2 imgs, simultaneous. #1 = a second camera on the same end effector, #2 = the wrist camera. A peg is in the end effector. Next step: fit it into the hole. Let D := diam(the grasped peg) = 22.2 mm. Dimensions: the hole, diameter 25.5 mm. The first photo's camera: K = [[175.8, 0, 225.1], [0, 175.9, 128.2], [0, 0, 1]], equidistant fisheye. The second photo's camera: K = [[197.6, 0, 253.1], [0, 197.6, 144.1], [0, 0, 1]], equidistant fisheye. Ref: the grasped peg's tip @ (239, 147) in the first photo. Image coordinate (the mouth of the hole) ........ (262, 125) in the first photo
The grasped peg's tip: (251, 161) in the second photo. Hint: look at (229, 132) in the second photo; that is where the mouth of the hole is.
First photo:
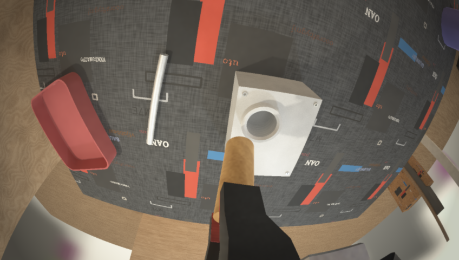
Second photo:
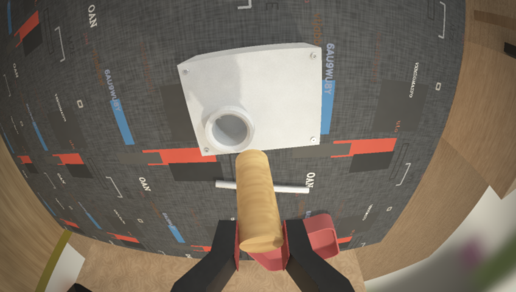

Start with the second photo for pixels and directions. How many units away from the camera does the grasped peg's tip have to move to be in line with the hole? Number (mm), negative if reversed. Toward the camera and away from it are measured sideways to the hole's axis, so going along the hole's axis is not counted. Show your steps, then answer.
The second photo: leading end at (251, 161), hole at (229, 132)
The first photo: leading end at (239, 147), hole at (262, 125)
Let g be the gap along the axis, d the offset away from the second photo's camera, and s the offset to the right in the second photo
s ≈ 17.5 mm
In the second photo it looks 16.0 mm out along the axis: 0.5 g + 0.86 d - 0.11 s = 16.0
In the first photo it looks 10.5 mm out along the axis: 0.56 g - 0.56 d + 0.61 s = 10.5
Solving: g = 13.0 mm, d = 13.3 mm
Final answer: -13.3
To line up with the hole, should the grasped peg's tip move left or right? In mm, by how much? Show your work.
Leading end at (251, 161), hole at (229, 132)
Gap along the axis ≈ 12.9 mm
Pushed straight in, it lands at (251, 150)
Its miss has a component of 24.5 px right
Scale that way ≈ 1.4 px/mm
Offset = 24.5 / 1.4 = 17.5 mm
Final answer: Left, 17.5 mm
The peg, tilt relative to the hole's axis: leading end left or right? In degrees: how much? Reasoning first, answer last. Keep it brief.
Leading end at (251, 161)
50 mm back along its center line: (259, 227)
If it were straight, that would be at (251, 222)
The difference has a component of 9.9 px right
At about 1.97 px/mm, that's 9.9 / 1.97 = 5.0 mm
Its rear end leans asin(5.0 / 50) = 6° that way, so its leading end points left
Final answer: Left, 6°
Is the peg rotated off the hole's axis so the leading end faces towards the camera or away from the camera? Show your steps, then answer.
Leading end at (251, 161)
50 mm back along its center line: (259, 227)
If it were straight, that would be at (251, 222)
The difference has a component of 4.9 px away from the camera
At about 1.09 px/mm, that's 4.9 / 1.09 = 4.5 mm
Its rear end leans asin(4.5 / 50) = 5° that way, so its leading end points towards the camera
Final answer: Towards
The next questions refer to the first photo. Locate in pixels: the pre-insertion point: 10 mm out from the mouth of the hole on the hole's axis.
(264, 132)
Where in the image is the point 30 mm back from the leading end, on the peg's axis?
(237, 177)
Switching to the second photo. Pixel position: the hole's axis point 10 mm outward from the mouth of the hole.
(227, 140)
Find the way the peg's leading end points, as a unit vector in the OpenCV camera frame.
[-0.09, -0.62, 0.78]
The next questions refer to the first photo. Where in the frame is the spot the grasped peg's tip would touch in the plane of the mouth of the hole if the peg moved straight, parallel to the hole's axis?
(238, 137)
